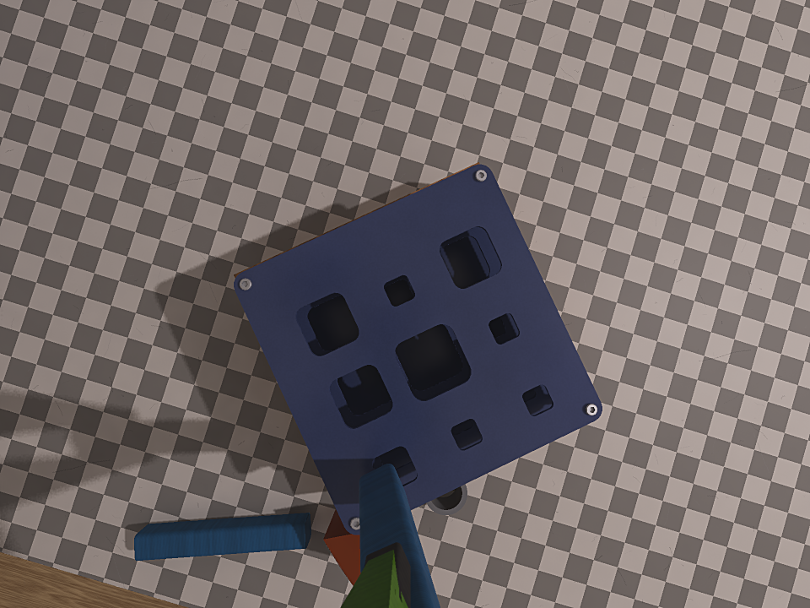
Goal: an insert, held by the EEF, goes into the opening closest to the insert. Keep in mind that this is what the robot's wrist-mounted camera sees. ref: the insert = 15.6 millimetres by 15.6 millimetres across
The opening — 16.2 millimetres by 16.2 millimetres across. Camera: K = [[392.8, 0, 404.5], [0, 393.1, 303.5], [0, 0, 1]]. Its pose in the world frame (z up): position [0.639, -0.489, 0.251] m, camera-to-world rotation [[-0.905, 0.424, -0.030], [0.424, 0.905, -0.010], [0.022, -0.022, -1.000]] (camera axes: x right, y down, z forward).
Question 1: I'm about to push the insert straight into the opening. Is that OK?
Not yet. Swing the insert's rear end 6° to the left and 3° further from the camera, pivoting on its leading end. Move the insert 0.0050 m to the right and 0.0045 m nearer to the camera. Then guide it straight in.
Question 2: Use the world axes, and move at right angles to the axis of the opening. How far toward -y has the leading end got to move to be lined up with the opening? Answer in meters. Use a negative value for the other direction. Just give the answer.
0.0017
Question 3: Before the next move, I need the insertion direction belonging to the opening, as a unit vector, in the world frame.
[0.00, 0.00, -1.00]
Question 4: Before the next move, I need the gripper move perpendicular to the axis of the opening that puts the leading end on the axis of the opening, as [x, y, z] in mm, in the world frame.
[-6.5, -1.7, 0.0]
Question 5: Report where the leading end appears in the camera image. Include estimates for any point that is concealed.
(382, 487)
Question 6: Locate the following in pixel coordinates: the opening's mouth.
(394, 469)
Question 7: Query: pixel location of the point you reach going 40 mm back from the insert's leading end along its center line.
(390, 538)
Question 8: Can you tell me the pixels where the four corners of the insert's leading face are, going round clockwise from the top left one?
(357, 478), (391, 462), (405, 495), (372, 512)
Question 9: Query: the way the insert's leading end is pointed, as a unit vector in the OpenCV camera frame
[-0.12, 0.07, 0.99]
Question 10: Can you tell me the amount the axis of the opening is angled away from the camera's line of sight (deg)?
22°
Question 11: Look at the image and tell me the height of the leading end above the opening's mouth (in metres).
0.0072 m
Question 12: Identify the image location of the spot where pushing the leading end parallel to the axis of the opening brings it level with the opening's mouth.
(382, 479)
